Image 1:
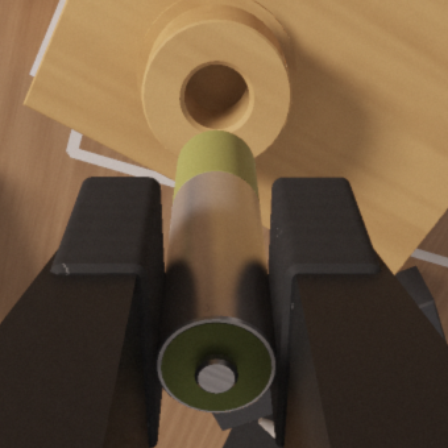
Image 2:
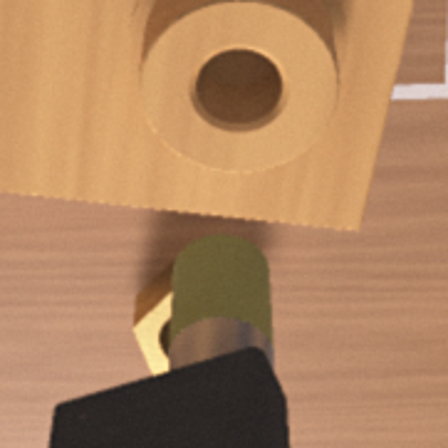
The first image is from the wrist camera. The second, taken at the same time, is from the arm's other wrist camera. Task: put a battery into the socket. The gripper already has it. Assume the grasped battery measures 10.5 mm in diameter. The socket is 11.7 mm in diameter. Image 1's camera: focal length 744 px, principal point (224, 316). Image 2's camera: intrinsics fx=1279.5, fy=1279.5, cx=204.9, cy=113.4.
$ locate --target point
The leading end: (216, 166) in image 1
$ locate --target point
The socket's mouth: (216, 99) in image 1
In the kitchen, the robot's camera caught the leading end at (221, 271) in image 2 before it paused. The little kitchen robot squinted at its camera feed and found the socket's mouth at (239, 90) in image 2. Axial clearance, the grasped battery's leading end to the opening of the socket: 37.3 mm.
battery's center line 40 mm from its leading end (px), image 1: (216, 341)
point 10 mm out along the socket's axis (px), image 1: (217, 118)
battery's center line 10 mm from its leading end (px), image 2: (221, 332)
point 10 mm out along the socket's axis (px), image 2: (240, 129)
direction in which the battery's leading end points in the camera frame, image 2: [0.01, -0.52, 0.86]
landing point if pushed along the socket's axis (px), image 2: (220, 97)
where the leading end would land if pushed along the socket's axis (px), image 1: (216, 83)
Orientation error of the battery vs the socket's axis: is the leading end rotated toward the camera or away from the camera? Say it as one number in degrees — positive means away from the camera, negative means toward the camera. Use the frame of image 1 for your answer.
0
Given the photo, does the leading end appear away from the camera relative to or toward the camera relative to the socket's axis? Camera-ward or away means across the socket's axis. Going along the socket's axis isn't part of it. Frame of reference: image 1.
toward
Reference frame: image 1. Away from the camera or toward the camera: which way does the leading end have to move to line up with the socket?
away
